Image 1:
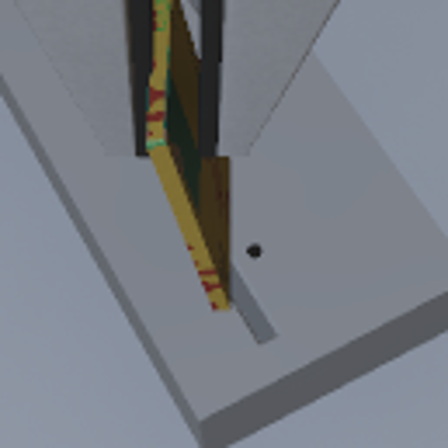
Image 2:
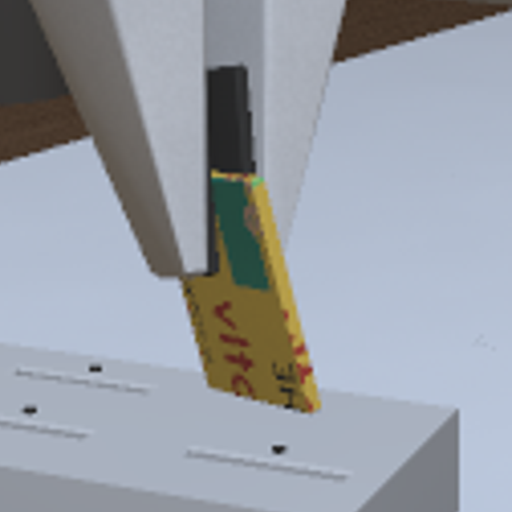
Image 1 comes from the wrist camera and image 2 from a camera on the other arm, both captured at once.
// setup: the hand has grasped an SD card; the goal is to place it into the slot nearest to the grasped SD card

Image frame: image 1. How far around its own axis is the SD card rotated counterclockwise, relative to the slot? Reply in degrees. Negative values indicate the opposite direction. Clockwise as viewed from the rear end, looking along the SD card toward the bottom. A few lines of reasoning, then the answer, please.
Across its bottom, its midline runs from (214, 235) to (230, 233)
Matched to the slot, that would run from (215, 238) to (229, 230)
So it's rolled about 28° clockwise
Answer: -28
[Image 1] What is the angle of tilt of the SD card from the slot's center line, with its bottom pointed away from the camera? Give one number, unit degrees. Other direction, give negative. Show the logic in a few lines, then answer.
Bottom at (222, 234)
30 mm back along its center line: (163, 68)
If it were straight, that would be at (210, 94)
The difference has a component of 35.4 px farther from the camera
At about 7.87 px/mm, that's 35.4 / 7.87 = 4.5 mm
Its rear end leans asin(4.5 / 30) = 9° that way, so its bottom points closer to the camera
Answer: -9
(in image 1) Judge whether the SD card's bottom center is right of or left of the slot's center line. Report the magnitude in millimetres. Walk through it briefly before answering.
Bottom at (222, 234), slot at (225, 266)
Gap along the axis ≈ 9.4 mm
Pushed straight in, it lands at (225, 267)
Its miss has a component of 0.3 px right
Scale that way ≈ 7.27 px/mm
Offset = 0.3 / 7.27 = 0.0 mm
Answer: 0.0 mm
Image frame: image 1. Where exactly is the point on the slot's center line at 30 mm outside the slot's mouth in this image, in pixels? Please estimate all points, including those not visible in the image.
(214, 144)
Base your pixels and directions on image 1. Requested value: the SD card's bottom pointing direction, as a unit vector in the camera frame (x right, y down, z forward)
[0.24, 0.47, 0.85]
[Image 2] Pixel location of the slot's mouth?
(264, 462)
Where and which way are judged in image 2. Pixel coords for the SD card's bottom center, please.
(263, 398)
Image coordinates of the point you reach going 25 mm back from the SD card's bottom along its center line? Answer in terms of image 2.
(218, 224)
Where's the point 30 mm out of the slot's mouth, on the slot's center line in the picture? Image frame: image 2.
(259, 251)
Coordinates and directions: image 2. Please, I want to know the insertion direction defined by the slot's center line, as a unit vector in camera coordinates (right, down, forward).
[0.00, 0.96, 0.27]
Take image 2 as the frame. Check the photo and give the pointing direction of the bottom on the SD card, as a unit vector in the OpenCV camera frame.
[0.22, 0.94, 0.27]
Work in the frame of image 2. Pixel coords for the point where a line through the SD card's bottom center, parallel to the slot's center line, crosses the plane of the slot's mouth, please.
(265, 463)
